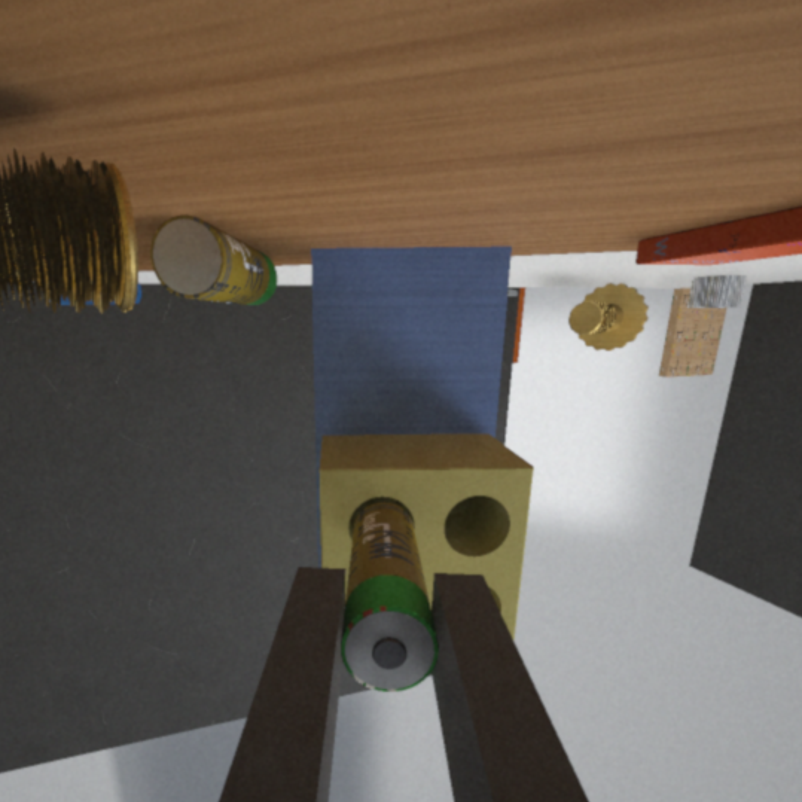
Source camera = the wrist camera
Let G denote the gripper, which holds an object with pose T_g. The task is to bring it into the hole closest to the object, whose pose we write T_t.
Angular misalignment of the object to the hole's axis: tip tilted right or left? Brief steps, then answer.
Tip at (383, 530)
50 mm back along its center line: (387, 611)
If it were straight, that would be at (405, 620)
The difference has a component of 15.3 px left
At about 4.69 px/mm, that's 15.3 / 4.69 = 3.3 mm
Its tail end leans asin(3.3 / 50) = 4° that way, so its tip points right
Answer: Right
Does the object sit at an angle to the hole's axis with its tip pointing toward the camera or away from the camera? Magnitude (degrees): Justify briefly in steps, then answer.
Tip at (383, 530)
50 mm back along its center line: (387, 611)
If it were straight, that would be at (405, 620)
The difference has a component of 11.7 px toward the camera
At about 4.09 px/mm, that's 11.7 / 4.09 = 2.9 mm
Its tail end leans asin(2.9 / 50) = 3° that way, so its tip points away from the camera
Answer: Away, 3°
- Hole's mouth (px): (381, 527)
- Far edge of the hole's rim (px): (388, 557)
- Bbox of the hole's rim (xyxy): [348, 496, 414, 557]
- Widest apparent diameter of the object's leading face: 60 px
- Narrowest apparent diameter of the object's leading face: 56 px
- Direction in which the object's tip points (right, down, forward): [0.07, -0.28, 0.96]
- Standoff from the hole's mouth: 3.0 mm
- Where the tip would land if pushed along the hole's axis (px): (382, 527)
